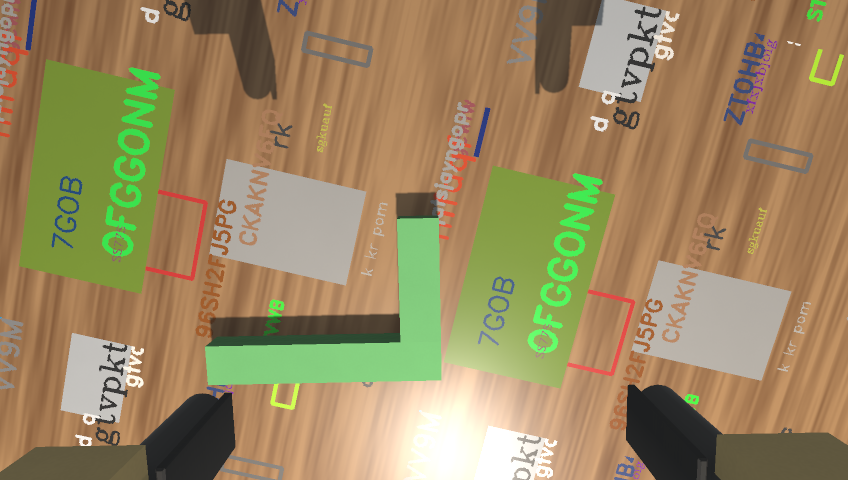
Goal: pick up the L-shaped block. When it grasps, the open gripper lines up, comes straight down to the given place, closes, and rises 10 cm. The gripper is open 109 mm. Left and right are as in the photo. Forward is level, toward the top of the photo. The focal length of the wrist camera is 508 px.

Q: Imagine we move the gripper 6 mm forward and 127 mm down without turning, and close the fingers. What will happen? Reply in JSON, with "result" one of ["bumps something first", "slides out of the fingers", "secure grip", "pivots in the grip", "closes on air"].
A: {"result": "secure grip"}

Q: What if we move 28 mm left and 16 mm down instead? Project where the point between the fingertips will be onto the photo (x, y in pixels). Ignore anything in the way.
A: (339, 390)

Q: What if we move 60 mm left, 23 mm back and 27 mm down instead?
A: (252, 442)

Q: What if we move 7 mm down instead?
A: (429, 403)

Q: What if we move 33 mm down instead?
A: (428, 370)

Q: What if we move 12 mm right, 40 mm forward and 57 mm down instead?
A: (460, 245)

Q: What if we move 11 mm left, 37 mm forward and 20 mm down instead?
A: (393, 270)
